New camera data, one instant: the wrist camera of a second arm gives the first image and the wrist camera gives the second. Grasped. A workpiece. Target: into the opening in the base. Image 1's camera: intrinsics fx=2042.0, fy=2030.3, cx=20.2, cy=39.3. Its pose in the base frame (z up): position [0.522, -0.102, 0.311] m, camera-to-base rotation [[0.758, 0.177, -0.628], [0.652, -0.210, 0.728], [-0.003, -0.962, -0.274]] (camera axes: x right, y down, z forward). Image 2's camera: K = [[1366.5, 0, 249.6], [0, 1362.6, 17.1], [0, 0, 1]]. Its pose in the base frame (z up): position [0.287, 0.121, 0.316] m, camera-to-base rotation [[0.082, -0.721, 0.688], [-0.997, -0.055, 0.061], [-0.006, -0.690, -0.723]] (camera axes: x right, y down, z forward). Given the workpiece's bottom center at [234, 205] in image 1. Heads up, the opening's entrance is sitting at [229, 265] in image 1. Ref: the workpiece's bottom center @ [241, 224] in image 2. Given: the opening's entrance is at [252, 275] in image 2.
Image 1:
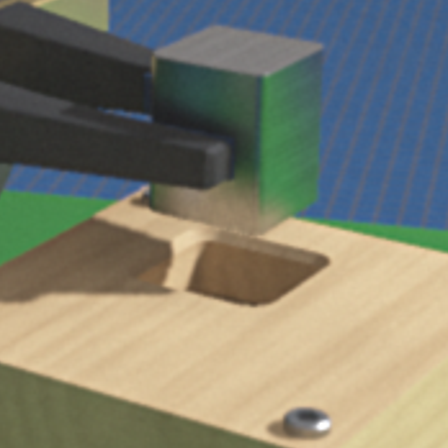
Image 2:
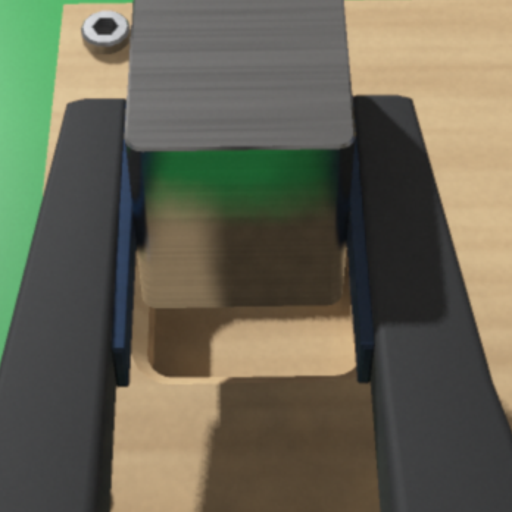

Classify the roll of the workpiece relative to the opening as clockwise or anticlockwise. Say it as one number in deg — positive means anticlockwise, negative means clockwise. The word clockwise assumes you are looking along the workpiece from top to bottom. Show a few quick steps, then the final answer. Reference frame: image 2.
Across its bottom, its midline runs from [145, 226] to [337, 223]
Matched to the opening, that would run from [145, 226] to [337, 223]
So it's rolled about 0°
Answer: 0
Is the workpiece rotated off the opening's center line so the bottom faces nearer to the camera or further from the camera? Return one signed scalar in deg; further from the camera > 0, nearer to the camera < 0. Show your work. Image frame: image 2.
If it were straight, the workpiece would be seen about 35° from end-on
It's seen about 35° from end-on
Its top leans 35 - 35 = 0°
Answer: 0
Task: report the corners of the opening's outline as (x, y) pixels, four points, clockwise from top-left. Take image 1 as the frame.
[129, 272], [202, 229], [327, 258], [257, 305]
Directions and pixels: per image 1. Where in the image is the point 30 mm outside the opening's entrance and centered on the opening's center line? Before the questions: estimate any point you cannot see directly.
[234, 70]
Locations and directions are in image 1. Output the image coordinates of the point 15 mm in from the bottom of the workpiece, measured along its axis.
[236, 107]
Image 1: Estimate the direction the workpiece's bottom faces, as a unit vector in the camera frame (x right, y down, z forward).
[0.00, 0.96, 0.28]
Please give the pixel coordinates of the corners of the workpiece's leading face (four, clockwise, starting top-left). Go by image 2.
[148, 150], [332, 147], [343, 306], [141, 309]
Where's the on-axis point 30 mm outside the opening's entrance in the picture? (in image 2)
[251, 83]
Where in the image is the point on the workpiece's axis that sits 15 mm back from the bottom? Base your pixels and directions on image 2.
[240, 127]
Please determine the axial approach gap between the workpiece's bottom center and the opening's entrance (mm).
9.1
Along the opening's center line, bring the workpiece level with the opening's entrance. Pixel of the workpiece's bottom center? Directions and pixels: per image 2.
[242, 276]
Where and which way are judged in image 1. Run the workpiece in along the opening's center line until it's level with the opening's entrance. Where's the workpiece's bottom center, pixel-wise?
[232, 263]
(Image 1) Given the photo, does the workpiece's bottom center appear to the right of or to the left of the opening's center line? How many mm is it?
0.5 mm right
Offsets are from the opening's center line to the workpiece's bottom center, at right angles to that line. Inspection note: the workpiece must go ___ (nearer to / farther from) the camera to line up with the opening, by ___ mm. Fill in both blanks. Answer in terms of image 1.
Nearer to, 0.9 mm
